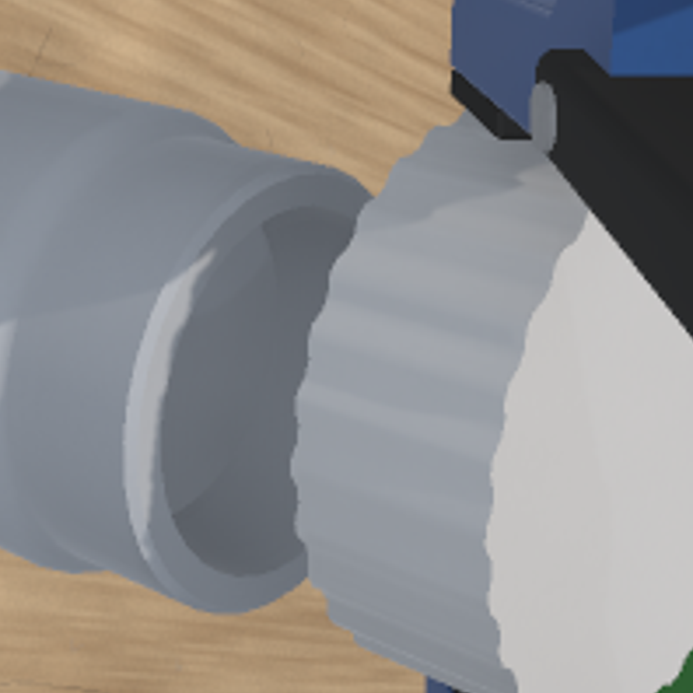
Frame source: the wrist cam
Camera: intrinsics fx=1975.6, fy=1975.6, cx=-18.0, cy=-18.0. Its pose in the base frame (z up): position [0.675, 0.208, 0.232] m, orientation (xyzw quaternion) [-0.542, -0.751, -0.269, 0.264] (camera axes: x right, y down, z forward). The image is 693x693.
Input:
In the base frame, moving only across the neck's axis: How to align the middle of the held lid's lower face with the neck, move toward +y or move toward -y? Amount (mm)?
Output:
6 mm -y

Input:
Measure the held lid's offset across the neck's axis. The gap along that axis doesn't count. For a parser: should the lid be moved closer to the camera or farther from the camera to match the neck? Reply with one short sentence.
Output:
It should be moved closer to the camera.

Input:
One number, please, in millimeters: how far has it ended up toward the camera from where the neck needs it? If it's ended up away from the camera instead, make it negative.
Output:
-5 mm

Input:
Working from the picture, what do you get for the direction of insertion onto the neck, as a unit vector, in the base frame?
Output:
[0.00, 0.00, -1.00]

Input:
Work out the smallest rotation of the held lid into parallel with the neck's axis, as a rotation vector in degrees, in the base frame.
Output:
[0, 0, 0]

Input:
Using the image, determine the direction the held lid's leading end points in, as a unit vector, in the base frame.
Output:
[0.00, 0.00, -1.00]
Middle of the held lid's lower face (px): (464, 379)
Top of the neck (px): (285, 391)
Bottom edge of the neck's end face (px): (222, 607)
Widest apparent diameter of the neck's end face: 445 px
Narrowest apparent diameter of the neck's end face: 255 px
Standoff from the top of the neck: 13 mm
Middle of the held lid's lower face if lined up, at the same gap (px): (414, 434)
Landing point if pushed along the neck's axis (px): (335, 340)
